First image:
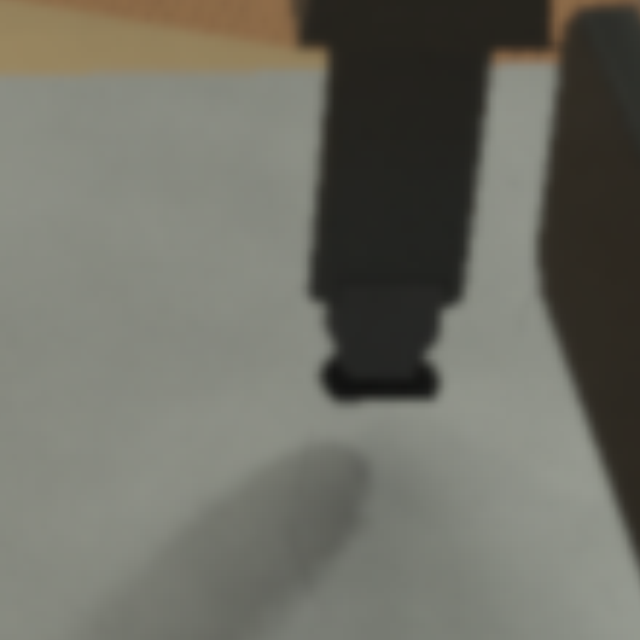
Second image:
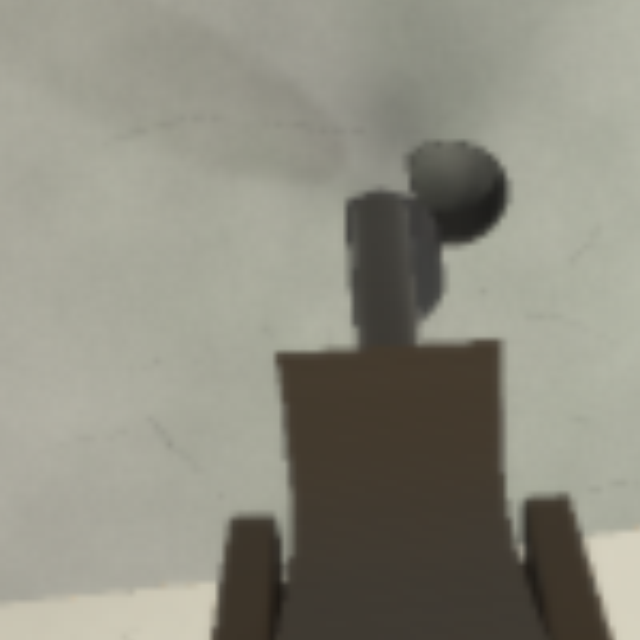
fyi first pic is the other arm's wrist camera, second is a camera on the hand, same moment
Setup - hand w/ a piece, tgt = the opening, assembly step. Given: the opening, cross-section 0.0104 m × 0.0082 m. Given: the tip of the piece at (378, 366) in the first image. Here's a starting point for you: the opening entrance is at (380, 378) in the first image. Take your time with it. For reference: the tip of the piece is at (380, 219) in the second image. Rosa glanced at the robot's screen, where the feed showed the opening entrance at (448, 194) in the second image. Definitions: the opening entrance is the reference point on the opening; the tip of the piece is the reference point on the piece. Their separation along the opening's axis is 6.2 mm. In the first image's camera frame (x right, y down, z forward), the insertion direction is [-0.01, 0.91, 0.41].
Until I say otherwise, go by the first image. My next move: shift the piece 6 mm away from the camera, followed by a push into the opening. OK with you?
No. Roll the piece 3.9 deg counterclockwise, as seen from its back end. Then make that move, and push it straight in.
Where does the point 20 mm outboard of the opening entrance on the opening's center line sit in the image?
(400, 194)
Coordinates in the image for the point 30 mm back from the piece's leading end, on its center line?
(408, 72)
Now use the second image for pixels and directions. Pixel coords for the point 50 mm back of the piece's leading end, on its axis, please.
(404, 578)
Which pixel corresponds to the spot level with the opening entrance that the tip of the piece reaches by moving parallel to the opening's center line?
(378, 186)
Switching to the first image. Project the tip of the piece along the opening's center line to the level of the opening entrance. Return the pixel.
(371, 422)
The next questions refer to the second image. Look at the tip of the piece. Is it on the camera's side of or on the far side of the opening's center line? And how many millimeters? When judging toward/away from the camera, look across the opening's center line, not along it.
camera's side, 2 mm
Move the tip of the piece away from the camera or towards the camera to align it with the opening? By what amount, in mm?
away, 2 mm
